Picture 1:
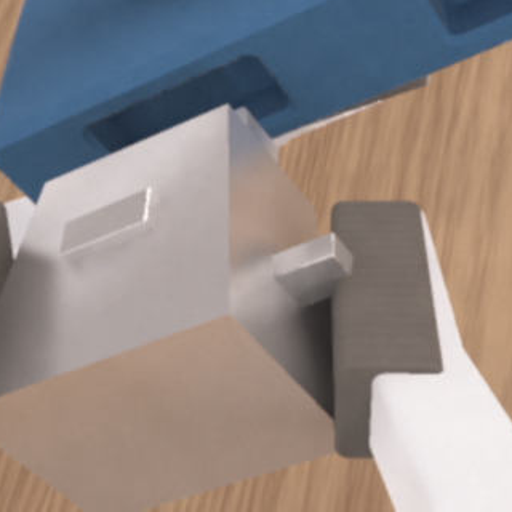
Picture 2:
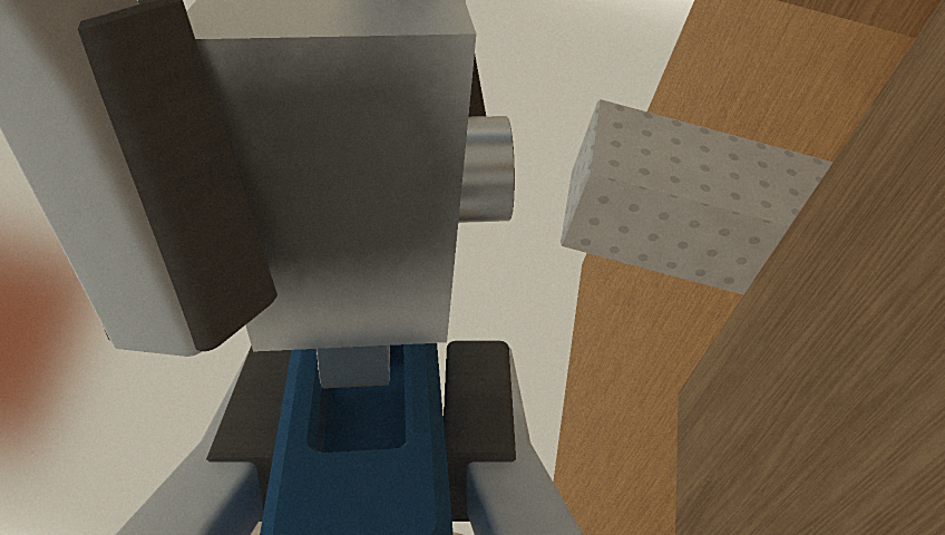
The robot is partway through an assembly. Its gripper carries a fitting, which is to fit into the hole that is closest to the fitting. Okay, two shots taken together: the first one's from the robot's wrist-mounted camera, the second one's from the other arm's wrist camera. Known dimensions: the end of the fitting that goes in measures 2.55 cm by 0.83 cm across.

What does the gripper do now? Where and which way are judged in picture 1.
It's lined up and straight, so slide it straight in.
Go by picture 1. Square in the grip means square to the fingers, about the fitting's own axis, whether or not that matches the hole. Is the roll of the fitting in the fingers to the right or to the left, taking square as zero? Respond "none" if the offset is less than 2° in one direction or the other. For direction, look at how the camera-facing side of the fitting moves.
Left
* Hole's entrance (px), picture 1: (188, 121)
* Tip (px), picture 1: (184, 156)
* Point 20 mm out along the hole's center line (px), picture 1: (177, 225)
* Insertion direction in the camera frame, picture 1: [0.02, -0.68, 0.73]
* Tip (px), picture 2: (359, 329)
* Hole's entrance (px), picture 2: (363, 374)
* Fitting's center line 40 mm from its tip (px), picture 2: (335, 23)
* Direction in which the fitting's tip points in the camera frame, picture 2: [0.00, 0.87, 0.50]
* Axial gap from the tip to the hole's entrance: 7 mm
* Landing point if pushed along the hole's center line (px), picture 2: (362, 374)
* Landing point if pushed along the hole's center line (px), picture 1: (188, 120)
